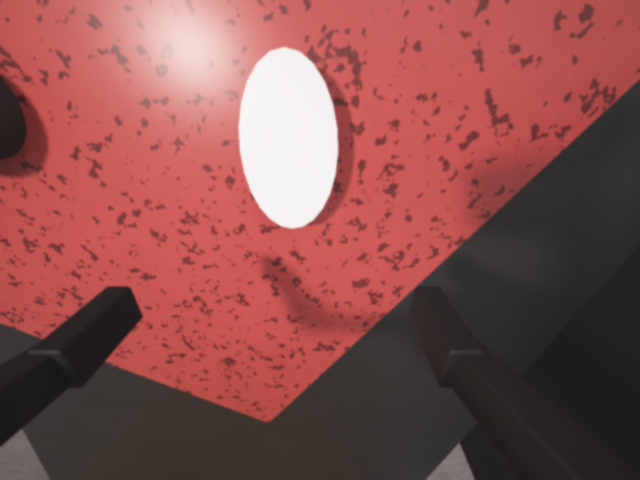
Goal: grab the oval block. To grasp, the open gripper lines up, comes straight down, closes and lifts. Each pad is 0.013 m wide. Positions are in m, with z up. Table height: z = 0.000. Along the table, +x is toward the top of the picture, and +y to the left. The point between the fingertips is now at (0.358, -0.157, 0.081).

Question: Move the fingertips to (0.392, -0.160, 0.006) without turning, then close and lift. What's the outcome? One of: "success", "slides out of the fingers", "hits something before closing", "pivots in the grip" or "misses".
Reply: success
